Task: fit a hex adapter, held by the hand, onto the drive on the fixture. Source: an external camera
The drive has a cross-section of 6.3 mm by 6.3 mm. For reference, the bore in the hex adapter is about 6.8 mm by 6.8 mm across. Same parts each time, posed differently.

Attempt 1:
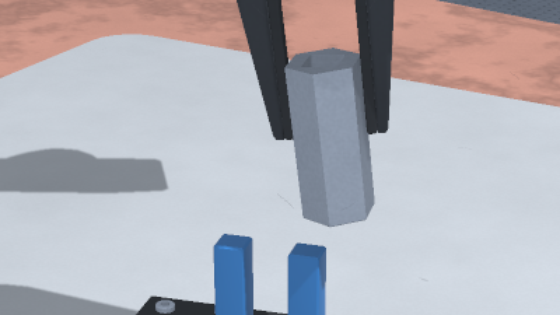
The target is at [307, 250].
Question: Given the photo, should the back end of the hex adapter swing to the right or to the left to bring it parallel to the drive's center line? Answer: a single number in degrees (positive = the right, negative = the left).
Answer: 7

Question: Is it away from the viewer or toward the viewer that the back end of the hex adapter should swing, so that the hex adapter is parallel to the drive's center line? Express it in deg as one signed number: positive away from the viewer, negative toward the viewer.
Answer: 2

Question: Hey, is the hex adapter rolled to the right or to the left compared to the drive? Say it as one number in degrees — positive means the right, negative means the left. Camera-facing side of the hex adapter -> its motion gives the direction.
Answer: -1
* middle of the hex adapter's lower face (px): [339, 211]
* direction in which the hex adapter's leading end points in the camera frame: [0.07, 0.85, 0.52]
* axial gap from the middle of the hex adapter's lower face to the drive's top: 8.4 mm

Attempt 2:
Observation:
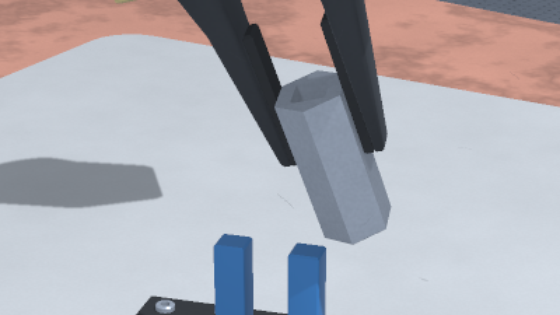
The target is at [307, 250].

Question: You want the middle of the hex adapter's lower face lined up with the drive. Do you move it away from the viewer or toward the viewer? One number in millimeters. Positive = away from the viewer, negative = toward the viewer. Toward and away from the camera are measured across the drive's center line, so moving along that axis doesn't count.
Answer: -0.7

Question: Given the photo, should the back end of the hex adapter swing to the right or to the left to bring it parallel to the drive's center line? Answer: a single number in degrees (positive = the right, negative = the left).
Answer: 18

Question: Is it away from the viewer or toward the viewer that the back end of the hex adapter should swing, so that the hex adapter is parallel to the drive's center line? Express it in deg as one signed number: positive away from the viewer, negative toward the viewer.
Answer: 11

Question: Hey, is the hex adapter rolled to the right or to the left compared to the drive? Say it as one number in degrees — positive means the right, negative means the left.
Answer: 2
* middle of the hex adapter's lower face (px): [358, 223]
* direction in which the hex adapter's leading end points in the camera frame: [0.27, 0.73, 0.62]
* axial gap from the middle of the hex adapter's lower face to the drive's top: 5.7 mm

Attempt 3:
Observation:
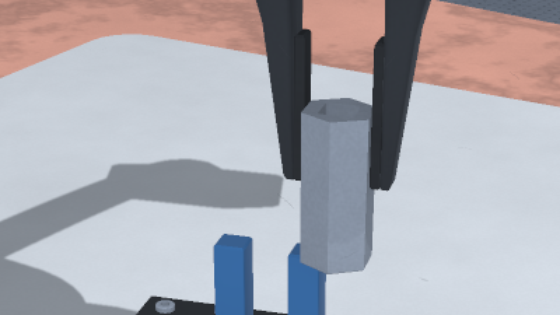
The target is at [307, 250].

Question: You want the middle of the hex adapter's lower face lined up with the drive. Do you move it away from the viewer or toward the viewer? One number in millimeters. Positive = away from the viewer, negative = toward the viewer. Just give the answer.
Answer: 4.4

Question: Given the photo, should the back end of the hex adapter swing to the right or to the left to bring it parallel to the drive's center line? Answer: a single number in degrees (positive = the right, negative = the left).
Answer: 0

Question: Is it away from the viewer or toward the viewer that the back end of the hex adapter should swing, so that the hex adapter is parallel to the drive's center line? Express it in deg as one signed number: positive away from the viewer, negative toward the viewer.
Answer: 0

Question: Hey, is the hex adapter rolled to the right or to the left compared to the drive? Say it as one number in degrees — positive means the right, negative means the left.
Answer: 0
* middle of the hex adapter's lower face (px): [336, 259]
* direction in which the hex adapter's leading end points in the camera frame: [-0.04, 0.87, 0.49]
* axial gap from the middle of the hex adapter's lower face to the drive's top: 0.1 mm

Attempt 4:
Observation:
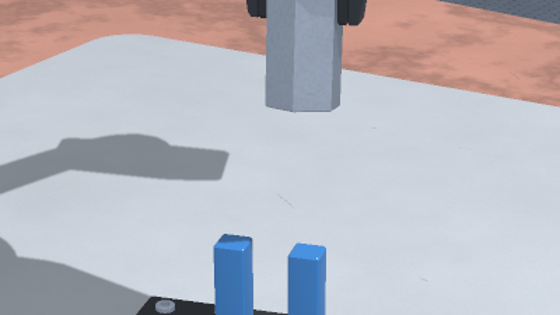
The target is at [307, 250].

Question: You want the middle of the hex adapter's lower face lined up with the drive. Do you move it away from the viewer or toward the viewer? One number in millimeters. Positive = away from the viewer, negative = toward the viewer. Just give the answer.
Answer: -1.7

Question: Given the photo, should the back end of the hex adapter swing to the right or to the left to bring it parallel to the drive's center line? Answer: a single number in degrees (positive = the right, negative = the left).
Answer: -1

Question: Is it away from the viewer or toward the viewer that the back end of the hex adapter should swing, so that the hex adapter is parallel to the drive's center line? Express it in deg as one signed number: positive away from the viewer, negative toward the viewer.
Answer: -10

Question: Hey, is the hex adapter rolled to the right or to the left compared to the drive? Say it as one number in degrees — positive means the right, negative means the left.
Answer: 0
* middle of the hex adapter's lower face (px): [302, 106]
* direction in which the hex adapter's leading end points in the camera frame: [-0.05, 0.94, 0.33]
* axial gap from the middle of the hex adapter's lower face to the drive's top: 28.6 mm

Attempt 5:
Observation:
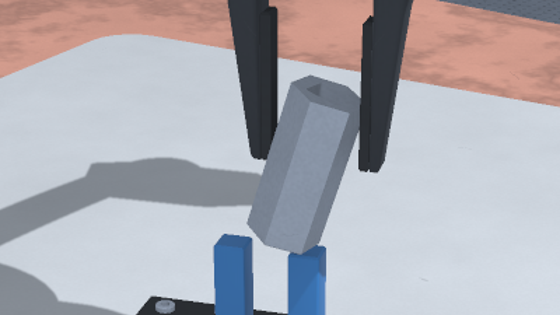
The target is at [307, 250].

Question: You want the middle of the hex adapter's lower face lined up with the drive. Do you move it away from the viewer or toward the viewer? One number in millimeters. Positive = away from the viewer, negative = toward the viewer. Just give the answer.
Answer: 3.4

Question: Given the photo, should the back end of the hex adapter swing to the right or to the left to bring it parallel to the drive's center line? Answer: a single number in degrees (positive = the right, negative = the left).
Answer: -16

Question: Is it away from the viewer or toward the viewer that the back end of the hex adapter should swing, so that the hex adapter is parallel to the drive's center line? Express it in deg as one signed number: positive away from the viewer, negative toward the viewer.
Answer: 4

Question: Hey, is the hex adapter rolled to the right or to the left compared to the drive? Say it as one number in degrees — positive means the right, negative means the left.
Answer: -15
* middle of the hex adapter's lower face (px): [282, 234]
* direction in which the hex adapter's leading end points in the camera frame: [-0.32, 0.80, 0.51]
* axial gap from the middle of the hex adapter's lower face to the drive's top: 4.7 mm

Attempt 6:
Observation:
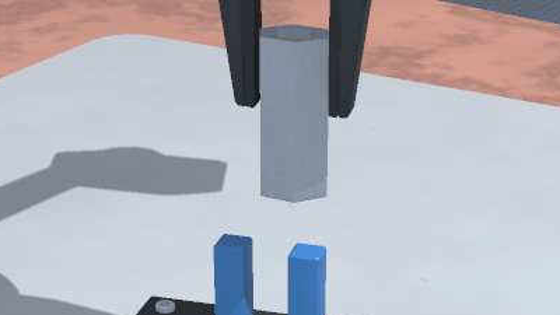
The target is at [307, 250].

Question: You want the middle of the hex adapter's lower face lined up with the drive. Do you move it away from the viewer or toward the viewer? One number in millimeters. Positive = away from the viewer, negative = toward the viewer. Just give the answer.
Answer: -0.6

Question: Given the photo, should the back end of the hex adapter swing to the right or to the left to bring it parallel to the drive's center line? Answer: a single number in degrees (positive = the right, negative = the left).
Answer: 0

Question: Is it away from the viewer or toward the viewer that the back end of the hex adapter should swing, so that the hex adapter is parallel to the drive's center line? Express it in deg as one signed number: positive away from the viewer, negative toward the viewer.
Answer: -3

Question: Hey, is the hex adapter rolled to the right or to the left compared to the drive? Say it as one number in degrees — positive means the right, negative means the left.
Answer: 16
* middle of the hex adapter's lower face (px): [293, 190]
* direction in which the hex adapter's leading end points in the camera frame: [-0.04, 0.90, 0.44]
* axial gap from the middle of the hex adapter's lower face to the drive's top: 12.2 mm

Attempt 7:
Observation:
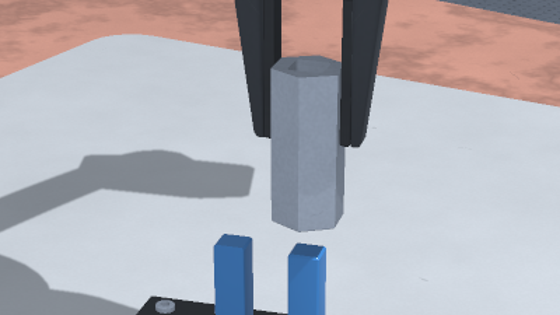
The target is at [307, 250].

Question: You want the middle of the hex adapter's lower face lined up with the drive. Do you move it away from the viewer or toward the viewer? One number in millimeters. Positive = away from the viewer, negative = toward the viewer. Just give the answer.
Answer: 0.0

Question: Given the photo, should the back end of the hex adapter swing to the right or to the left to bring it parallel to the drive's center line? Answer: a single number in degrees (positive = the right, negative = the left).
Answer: 0

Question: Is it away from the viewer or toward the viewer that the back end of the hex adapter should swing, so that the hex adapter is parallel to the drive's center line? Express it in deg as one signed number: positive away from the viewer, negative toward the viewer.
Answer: 0

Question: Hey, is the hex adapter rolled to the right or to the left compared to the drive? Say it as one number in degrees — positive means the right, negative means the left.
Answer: 0
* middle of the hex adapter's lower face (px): [307, 218]
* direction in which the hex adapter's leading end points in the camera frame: [-0.04, 0.87, 0.49]
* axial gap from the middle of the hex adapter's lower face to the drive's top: 6.8 mm

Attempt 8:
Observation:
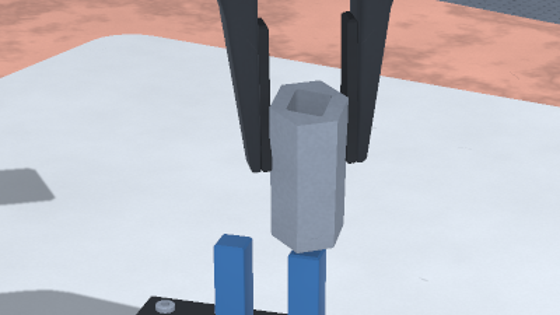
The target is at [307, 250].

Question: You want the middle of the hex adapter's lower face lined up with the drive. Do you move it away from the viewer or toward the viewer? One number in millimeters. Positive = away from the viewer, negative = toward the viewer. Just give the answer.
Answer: 0.1

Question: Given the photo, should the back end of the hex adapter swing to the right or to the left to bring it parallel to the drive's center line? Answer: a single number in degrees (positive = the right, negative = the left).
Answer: 0

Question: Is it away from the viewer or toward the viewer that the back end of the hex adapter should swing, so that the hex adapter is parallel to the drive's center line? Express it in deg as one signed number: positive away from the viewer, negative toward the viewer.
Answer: 17

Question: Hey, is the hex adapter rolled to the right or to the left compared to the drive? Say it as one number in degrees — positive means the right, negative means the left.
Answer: -1
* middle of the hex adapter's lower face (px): [307, 230]
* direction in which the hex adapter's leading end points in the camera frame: [-0.06, 0.69, 0.72]
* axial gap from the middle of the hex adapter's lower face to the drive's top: 4.2 mm
